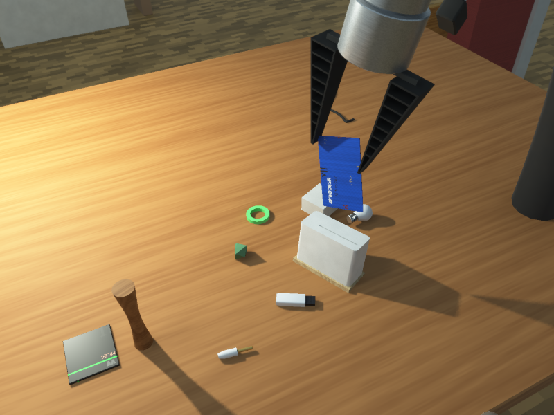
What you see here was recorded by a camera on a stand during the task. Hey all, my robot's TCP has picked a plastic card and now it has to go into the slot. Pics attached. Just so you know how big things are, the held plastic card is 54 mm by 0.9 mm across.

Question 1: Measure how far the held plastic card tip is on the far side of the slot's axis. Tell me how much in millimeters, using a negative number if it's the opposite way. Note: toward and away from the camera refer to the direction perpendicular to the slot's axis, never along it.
0.1
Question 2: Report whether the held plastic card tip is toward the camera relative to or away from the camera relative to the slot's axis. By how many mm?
Away, 0.1 mm
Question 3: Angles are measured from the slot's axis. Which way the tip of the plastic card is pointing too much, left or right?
It points too much to the right.
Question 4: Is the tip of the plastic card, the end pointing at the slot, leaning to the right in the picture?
Yes
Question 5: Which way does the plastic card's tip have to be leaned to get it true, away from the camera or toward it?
Away
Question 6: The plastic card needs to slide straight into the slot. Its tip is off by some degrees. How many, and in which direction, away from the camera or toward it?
13 degrees, toward the camera.
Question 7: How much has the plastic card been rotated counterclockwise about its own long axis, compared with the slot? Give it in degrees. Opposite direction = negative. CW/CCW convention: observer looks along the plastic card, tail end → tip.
0
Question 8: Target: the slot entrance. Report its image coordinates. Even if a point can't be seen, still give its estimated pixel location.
[338, 234]
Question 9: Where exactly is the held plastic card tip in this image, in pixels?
[342, 208]
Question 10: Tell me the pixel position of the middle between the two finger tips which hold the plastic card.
[338, 155]
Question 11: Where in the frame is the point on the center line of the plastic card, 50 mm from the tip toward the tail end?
[340, 167]
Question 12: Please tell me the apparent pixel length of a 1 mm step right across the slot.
0.8
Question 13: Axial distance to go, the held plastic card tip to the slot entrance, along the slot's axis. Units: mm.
39.0 mm
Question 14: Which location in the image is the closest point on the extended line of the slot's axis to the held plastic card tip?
[342, 209]
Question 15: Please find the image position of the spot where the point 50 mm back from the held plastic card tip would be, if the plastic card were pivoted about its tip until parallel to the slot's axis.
[349, 172]
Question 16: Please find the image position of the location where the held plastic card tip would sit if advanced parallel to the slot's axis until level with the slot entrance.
[338, 234]
